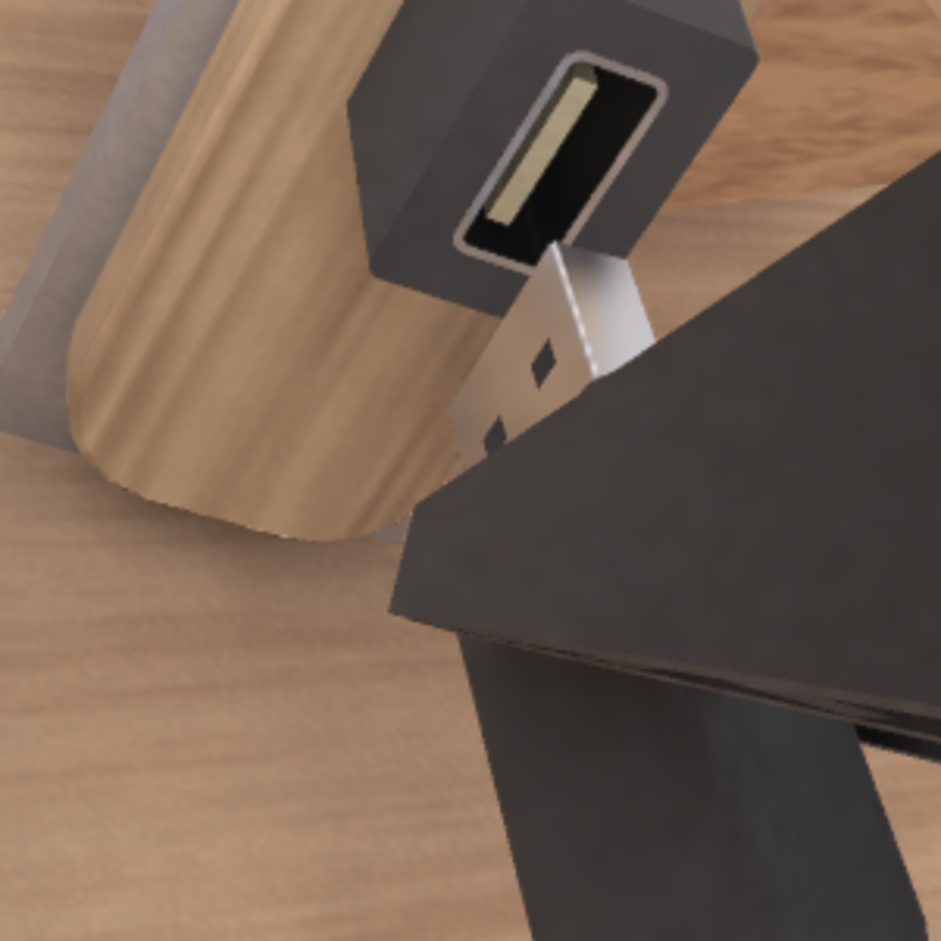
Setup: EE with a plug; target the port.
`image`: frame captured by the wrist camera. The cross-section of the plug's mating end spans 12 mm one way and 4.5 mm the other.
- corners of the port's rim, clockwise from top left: [574, 56], [662, 88], [542, 270], [458, 242]
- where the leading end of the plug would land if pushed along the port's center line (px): [513, 231]
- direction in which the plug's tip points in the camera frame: [-0.13, -0.74, 0.66]
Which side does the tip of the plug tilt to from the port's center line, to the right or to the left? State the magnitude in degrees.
4 deg left
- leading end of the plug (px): [535, 335]
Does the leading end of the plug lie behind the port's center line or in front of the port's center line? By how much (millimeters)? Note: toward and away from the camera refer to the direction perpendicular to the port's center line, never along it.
3 mm behind
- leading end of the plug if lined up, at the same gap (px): [581, 270]
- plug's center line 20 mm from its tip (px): [623, 623]
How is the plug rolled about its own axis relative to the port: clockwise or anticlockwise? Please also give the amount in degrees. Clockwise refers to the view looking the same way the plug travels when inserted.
1 deg anticlockwise
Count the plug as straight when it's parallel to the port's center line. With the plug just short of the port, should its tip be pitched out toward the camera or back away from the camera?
Back away from the camera
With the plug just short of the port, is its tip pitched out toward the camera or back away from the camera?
Out toward the camera
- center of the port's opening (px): [558, 167]
